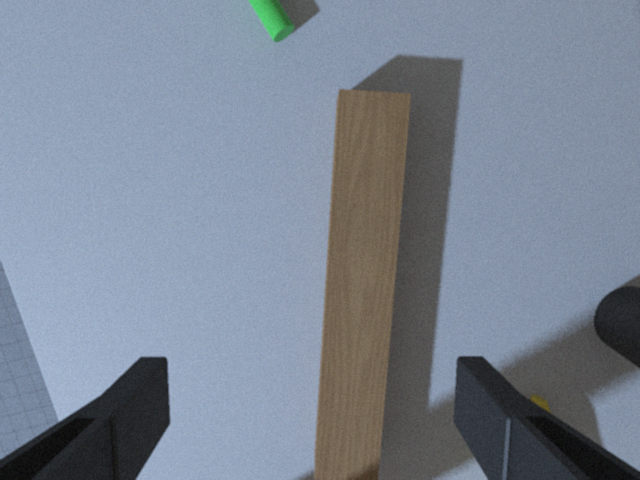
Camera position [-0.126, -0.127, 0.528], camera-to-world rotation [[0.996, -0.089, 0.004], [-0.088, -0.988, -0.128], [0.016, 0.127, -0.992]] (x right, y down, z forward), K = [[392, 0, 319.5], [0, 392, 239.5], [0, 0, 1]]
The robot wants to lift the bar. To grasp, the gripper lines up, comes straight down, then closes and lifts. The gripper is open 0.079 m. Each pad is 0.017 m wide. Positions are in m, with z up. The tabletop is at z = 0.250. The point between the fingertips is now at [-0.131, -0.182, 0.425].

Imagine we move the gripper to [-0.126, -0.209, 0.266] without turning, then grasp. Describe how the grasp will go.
A finger hits the bar on the way in.

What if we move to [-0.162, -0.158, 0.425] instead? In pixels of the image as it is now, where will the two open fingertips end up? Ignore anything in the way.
[42, 314] and [337, 314]

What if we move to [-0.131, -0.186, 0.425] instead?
[171, 403] and [455, 402]
